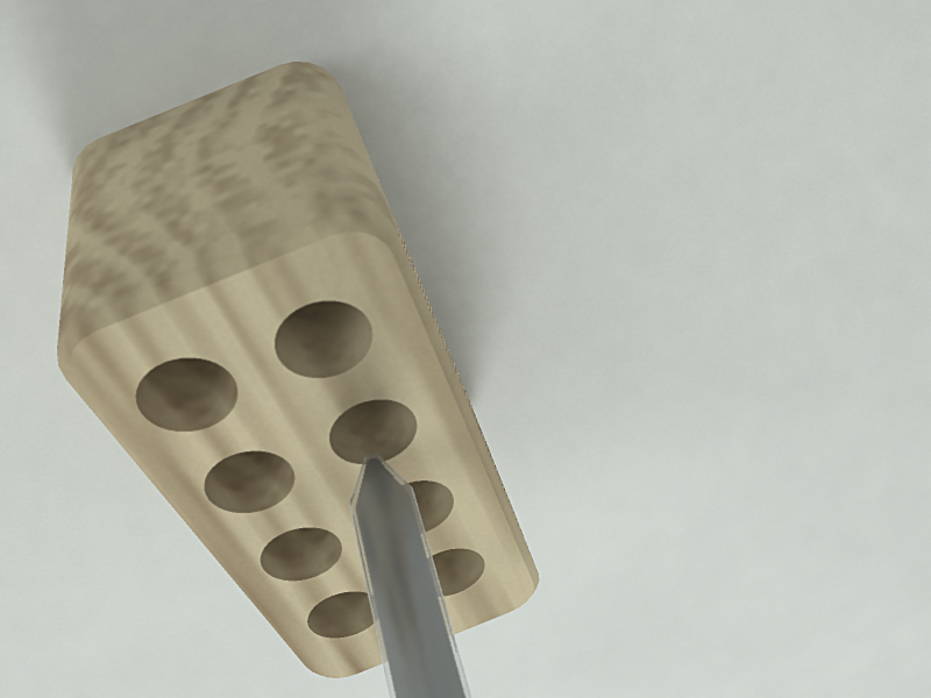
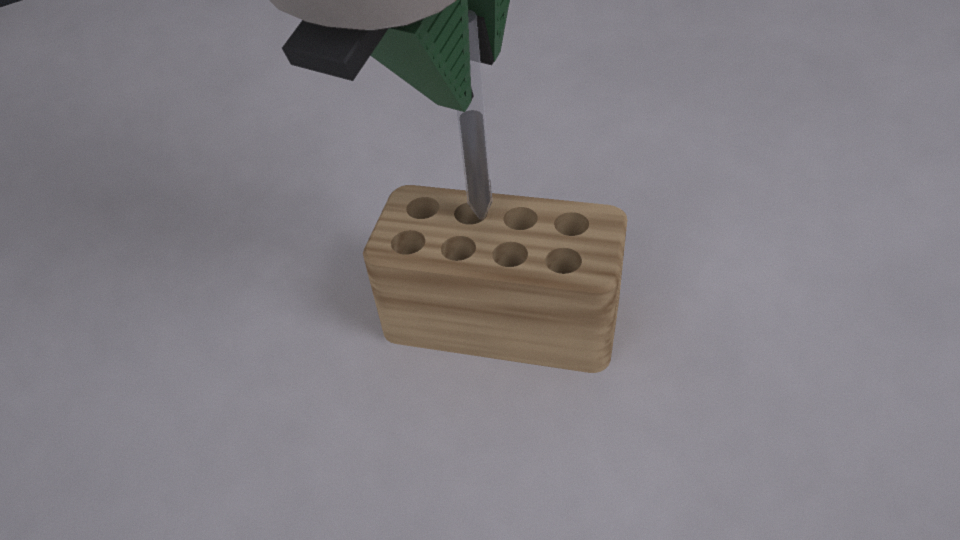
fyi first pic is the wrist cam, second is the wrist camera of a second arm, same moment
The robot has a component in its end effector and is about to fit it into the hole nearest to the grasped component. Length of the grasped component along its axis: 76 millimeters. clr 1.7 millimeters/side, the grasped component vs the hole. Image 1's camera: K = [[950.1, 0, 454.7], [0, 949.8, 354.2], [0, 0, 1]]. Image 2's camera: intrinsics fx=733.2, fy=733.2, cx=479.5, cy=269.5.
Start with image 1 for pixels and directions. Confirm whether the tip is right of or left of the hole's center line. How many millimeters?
1.2 mm left
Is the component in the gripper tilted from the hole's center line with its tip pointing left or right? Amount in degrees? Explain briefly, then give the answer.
Tip at (371, 458)
30 mm back along its center line: (417, 644)
If it were straight, that would be at (421, 643)
The difference has a component of 3.6 px left
At about 8.78 px/mm, that's 3.6 / 8.78 = 0.4 mm
Its tail end leans asin(0.4 / 30) = 1° that way, so its tip points right
Answer: 1° right
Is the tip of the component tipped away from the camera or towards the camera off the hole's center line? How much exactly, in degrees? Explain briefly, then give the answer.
If it were straight, the component would be seen about 47° from end-on
It's seen about 47° from end-on
Its tail end leans 47 - 47 = 0°
Answer: 0°
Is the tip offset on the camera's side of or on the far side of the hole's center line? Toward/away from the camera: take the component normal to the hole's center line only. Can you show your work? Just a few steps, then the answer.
Image 1: tip at (371, 458), hole at (373, 432)
Image 2: tip at (481, 217), hole at (470, 213)
Let g be the gap along the axis, d the offset away from image 1's camera, and s the offset to the right in image 1
s ≈ -1.2 mm
In image 1 it looks 3.4 mm out along the axis: 0.71 g + 0.7 d = 3.4
In image 2 it looks -2.0 mm out along the axis: 0.75 g - 0.3 d + 0.59 s = -2.0
Solving: g = 0.2 mm, d = 4.7 mm
Answer: Far side
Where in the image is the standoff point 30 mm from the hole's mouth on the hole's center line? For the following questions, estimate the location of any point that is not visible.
(424, 617)
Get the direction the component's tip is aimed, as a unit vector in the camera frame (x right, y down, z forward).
[-0.24, -0.63, 0.74]
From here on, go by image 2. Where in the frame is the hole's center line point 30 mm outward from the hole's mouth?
(463, 144)
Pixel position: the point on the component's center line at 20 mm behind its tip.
(477, 173)
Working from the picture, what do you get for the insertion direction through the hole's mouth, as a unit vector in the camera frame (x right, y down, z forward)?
[0.07, 0.69, 0.72]
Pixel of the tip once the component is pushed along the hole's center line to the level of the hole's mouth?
(481, 217)
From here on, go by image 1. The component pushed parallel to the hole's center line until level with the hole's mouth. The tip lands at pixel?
(371, 457)
